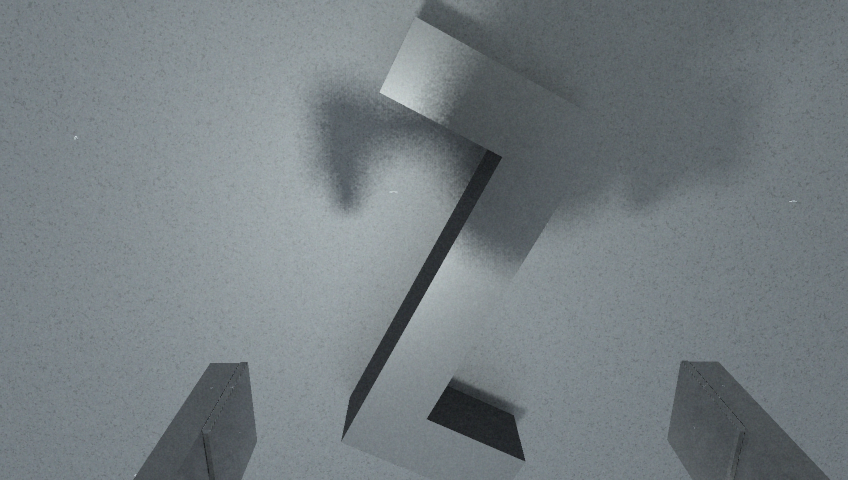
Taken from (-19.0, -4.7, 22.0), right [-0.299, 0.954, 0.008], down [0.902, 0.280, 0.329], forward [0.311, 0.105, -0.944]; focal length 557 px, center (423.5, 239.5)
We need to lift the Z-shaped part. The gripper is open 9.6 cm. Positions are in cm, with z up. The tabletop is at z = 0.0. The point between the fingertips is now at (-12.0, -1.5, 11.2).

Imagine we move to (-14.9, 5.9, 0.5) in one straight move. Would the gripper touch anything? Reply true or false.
true

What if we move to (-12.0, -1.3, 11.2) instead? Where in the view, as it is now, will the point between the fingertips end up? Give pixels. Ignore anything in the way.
(473, 403)

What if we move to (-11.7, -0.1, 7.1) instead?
(495, 341)

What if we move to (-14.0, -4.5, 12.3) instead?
(356, 312)

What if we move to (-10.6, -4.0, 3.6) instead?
(368, 289)
